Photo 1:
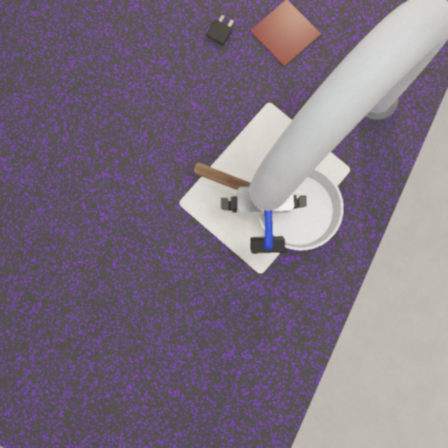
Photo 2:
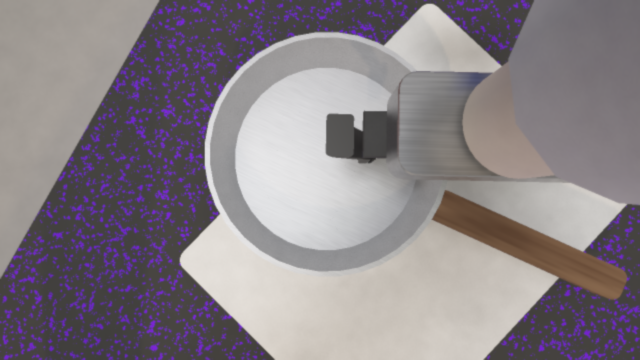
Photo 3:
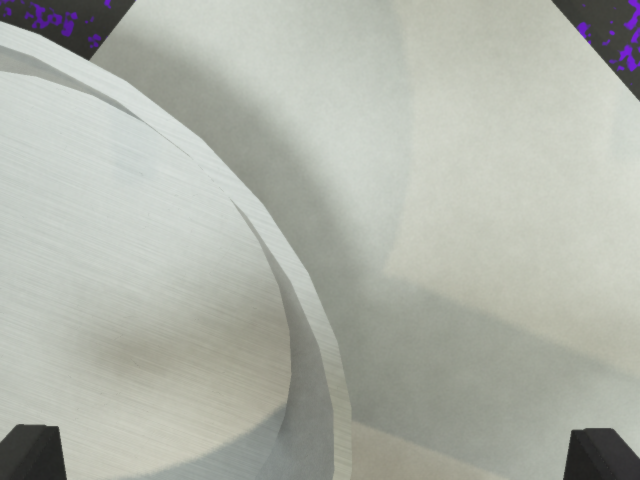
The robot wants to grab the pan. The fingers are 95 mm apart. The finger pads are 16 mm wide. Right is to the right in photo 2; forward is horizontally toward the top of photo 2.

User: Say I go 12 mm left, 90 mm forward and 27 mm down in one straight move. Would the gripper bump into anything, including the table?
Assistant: Yes
